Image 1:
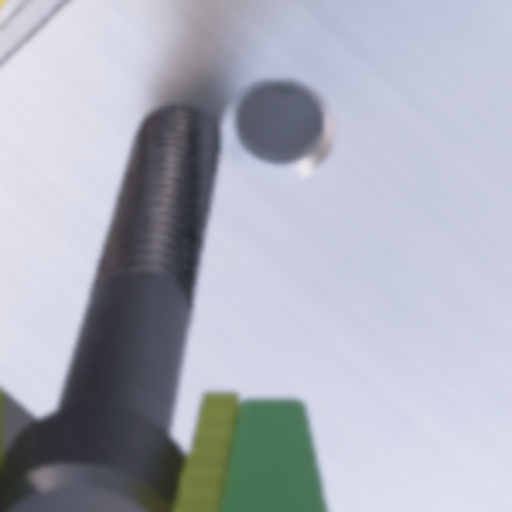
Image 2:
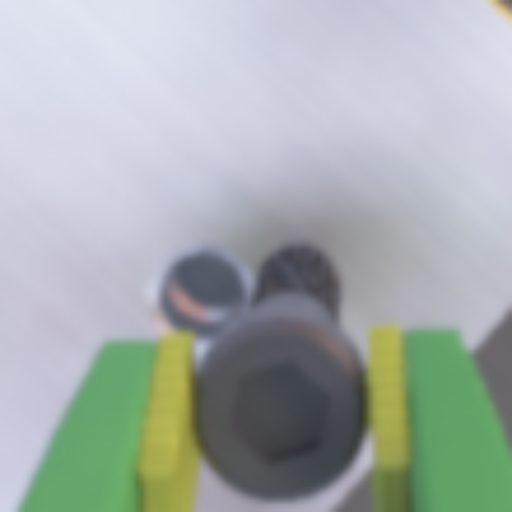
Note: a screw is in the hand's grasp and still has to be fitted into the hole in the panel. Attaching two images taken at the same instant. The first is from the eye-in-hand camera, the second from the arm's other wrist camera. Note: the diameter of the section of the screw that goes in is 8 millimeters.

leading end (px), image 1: [178, 141]
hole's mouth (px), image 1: [279, 129]
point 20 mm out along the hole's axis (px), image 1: [266, 259]
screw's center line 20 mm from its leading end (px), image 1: [147, 273]
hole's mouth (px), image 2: [201, 299]
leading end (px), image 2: [298, 286]
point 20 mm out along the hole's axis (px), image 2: [183, 343]
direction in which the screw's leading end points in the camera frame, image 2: [0.03, 0.09, 1.00]
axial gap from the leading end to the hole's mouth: 0.8 mm
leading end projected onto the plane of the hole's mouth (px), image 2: [298, 285]
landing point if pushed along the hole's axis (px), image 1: [179, 136]
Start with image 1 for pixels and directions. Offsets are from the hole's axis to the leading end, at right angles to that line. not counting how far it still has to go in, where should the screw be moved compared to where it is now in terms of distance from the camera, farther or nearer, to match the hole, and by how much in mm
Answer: nearer, 2.3 mm
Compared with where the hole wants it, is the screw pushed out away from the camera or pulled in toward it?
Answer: Pushed out
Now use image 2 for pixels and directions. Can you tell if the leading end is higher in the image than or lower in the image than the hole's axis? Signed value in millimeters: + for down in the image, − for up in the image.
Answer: -1.3
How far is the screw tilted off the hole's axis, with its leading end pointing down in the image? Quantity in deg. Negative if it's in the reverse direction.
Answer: 0
